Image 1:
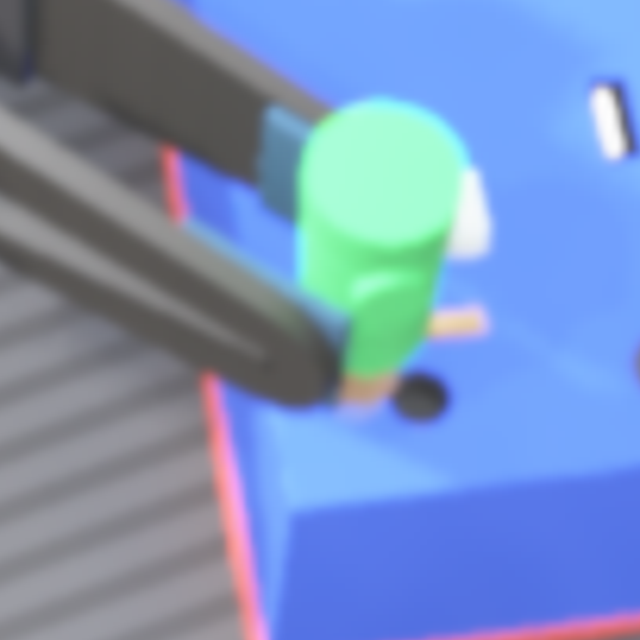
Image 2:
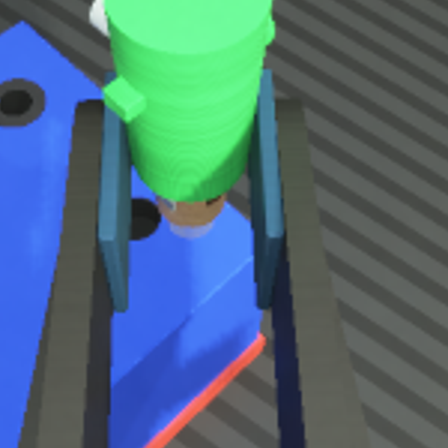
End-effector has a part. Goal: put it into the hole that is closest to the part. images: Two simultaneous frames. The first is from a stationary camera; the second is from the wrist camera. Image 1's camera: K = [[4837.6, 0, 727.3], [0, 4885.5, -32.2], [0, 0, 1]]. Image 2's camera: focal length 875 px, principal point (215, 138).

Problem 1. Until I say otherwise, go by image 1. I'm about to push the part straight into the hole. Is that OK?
Not yet. Shift the part 8.4 mm right and 6.5 mm away from the camera. Then slide it straight in.
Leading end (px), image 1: (352, 395)
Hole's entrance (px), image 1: (420, 397)
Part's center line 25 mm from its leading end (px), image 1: (368, 291)
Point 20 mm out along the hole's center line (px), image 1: (435, 316)
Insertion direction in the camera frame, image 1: [-0.15, 0.56, 0.81]
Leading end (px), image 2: (190, 217)
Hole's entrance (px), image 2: (136, 218)
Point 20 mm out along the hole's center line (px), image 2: (127, 152)
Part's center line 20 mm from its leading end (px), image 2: (189, 147)
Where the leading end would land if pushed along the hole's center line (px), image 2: (191, 244)
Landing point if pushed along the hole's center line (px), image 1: (346, 430)

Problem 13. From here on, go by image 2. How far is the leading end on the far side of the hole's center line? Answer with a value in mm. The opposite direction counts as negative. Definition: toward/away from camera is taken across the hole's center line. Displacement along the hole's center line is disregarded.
-5.8

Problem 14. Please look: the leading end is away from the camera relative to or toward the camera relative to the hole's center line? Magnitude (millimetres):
5.8 mm toward

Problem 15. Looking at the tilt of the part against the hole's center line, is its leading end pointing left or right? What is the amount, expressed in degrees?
0°
